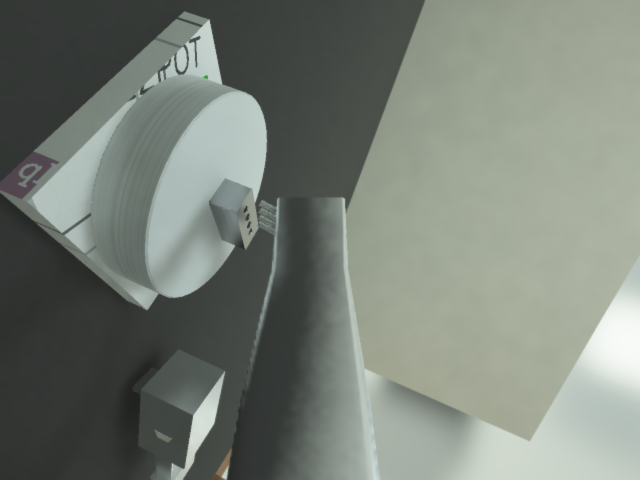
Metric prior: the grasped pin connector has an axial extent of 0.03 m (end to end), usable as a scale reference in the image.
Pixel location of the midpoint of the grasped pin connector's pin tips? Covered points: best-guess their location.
(259, 213)
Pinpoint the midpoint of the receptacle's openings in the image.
(248, 221)
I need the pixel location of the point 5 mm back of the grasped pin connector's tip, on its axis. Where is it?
(272, 220)
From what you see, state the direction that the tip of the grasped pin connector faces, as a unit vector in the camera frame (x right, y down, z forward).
[-0.88, -0.47, 0.03]
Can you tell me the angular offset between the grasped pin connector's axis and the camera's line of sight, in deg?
78 degrees
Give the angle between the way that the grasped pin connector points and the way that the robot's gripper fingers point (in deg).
65 degrees
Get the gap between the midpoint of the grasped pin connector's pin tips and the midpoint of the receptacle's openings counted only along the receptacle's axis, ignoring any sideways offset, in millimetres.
4 mm
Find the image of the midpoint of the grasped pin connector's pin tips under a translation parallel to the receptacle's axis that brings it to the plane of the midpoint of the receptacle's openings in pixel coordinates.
(250, 210)
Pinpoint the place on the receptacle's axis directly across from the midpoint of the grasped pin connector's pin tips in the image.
(258, 224)
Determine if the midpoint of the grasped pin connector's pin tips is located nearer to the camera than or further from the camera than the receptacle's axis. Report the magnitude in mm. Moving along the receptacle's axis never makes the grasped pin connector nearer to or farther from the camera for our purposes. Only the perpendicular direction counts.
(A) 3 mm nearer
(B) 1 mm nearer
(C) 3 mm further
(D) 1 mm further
A
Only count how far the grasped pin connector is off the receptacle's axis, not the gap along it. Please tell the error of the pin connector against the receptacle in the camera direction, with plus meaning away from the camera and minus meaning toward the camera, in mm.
-3 mm
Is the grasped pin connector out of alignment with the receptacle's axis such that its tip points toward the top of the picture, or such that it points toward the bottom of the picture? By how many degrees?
up, 6 degrees
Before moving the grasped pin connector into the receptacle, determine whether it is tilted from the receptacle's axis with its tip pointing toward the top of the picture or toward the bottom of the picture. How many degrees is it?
up, 6 degrees
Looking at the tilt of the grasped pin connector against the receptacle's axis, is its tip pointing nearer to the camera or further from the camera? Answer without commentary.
nearer
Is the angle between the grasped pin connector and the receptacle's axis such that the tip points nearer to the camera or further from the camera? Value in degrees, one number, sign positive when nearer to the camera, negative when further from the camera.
6
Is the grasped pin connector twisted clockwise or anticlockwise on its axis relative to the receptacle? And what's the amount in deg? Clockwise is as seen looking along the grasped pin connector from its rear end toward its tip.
0 degrees
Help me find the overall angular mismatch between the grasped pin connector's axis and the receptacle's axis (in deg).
9 degrees
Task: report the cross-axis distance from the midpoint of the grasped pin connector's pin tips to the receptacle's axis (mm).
5 mm
